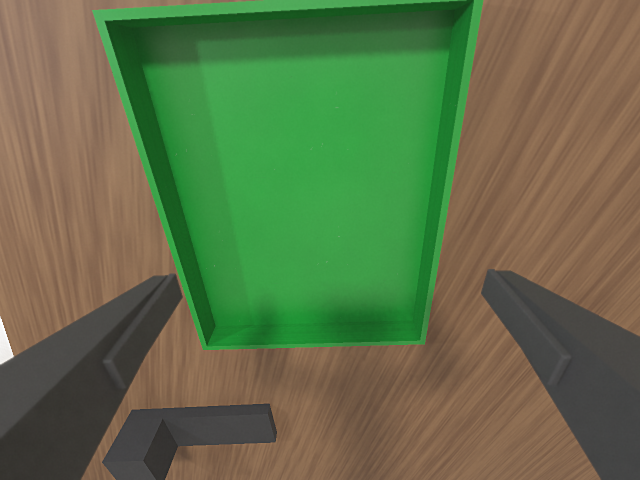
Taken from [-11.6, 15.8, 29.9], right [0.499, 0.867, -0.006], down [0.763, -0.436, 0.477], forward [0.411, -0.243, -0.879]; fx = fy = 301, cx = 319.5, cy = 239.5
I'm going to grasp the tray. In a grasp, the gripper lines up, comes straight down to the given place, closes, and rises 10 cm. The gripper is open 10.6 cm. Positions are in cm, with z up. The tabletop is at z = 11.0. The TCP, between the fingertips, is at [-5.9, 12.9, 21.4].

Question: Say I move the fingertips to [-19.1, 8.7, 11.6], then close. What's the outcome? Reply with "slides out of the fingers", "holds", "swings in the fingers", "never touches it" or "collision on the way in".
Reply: collision on the way in

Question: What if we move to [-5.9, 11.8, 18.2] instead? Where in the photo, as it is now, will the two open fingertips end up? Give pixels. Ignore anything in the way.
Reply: [190, 252] and [425, 249]

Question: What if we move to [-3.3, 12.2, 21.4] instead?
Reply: [212, 338] and [484, 335]
